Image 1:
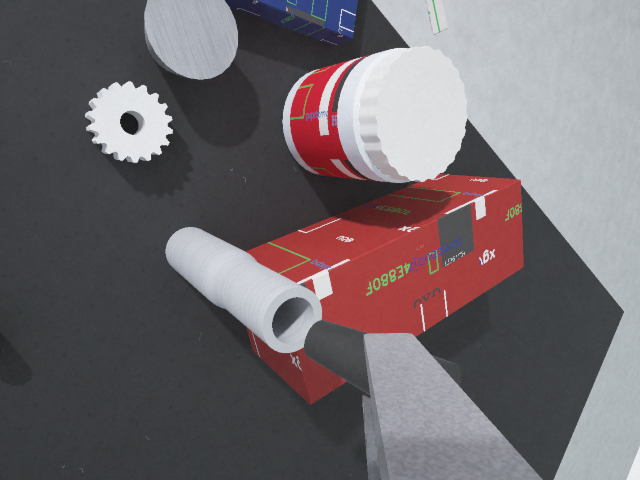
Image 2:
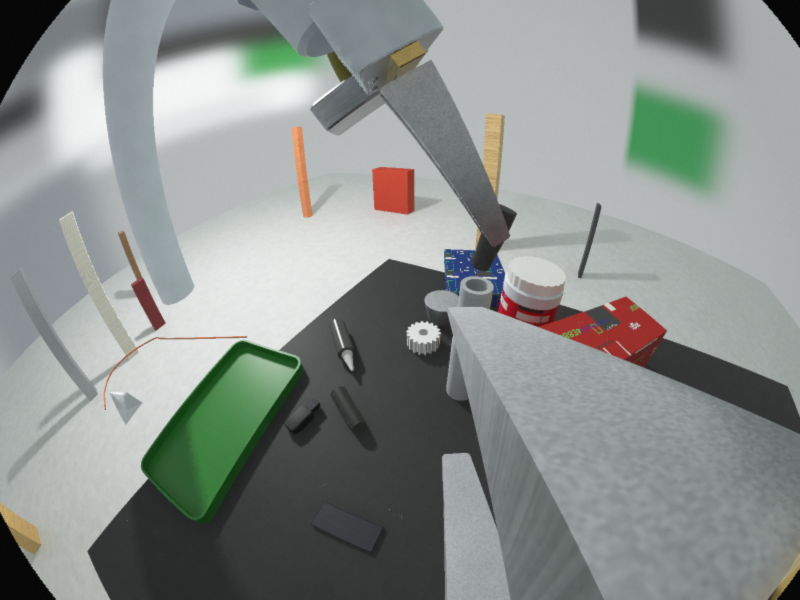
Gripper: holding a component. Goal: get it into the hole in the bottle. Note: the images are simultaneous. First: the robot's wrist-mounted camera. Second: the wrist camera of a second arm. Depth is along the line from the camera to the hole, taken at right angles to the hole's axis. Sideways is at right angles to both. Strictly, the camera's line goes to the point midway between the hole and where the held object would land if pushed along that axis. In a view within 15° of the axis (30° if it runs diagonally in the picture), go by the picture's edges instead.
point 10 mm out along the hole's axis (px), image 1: [309, 331]
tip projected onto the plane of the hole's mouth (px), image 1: [293, 322]
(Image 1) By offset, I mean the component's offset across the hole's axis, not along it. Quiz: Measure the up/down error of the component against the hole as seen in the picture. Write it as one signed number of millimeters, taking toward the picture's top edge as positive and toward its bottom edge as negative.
-0.6 mm
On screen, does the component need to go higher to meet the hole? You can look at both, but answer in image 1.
Yes
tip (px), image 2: [479, 266]
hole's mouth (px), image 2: [477, 284]
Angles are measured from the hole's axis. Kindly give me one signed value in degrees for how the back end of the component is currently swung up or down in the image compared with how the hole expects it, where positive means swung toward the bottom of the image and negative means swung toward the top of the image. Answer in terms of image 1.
-8°
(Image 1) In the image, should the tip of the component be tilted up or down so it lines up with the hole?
up
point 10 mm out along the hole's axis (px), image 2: [478, 272]
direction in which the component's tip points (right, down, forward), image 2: [-0.26, 0.76, 0.59]
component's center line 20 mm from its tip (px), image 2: [491, 239]
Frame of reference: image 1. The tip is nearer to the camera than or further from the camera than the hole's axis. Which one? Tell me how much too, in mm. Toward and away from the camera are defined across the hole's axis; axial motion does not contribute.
0.5 mm further
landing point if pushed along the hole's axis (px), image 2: [477, 285]
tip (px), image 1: [317, 339]
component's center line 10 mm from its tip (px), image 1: [343, 350]
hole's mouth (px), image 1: [293, 320]
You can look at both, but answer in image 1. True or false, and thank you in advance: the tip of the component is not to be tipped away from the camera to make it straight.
False
